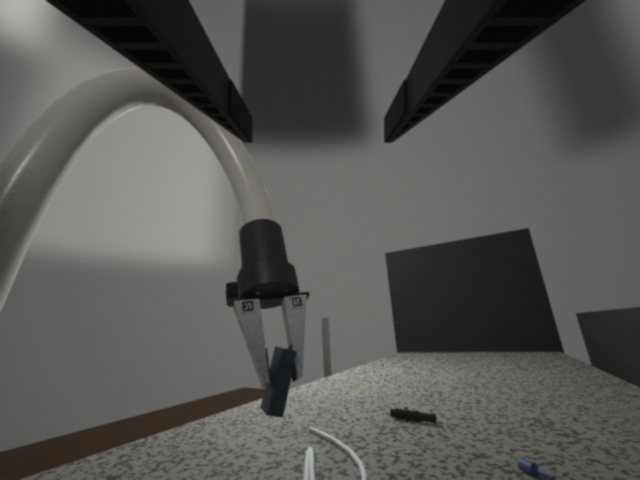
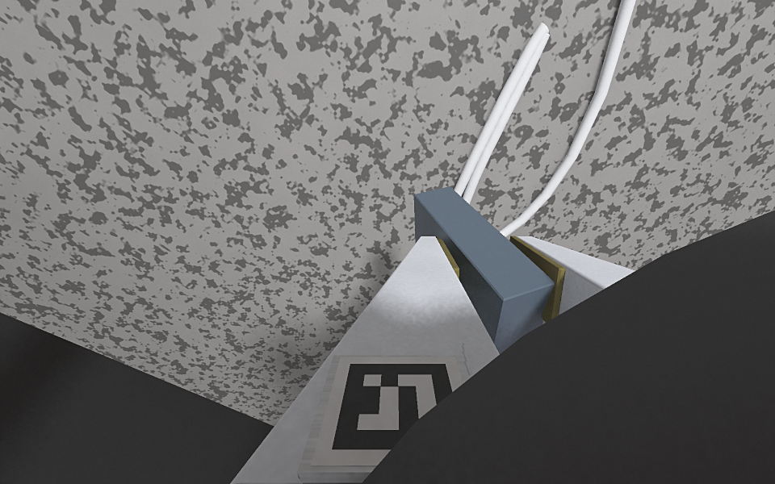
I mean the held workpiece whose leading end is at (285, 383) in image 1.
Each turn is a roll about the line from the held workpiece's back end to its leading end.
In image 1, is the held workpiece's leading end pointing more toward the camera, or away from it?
toward
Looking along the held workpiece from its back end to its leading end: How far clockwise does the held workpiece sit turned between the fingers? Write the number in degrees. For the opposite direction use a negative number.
-18.8
